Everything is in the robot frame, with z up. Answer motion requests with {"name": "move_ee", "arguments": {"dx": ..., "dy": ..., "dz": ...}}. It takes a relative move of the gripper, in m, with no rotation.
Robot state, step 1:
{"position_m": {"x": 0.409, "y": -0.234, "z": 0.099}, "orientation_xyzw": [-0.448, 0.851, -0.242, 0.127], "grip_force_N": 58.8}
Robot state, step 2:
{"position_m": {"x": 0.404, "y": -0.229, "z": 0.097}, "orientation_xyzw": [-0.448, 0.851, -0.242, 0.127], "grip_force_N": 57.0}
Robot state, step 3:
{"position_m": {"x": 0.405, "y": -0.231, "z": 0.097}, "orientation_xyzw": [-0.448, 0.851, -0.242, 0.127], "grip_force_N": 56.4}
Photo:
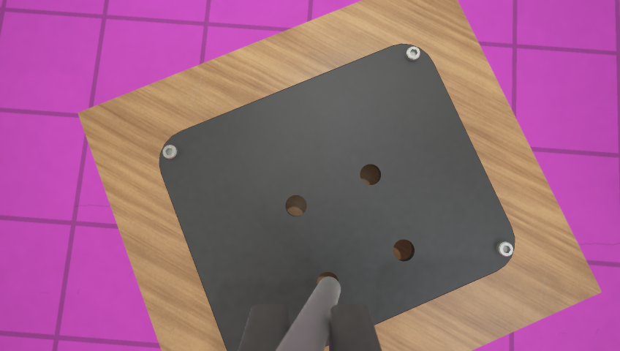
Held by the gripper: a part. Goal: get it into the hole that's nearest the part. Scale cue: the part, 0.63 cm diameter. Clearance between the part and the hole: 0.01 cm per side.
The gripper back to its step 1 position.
{"name": "move_ee", "arguments": {"dx": 0.004, "dy": -0.003, "dz": 0.002}}

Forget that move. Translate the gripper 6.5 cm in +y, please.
{"name": "move_ee", "arguments": {"dx": 0.000, "dy": 0.065, "dz": 0.000}}
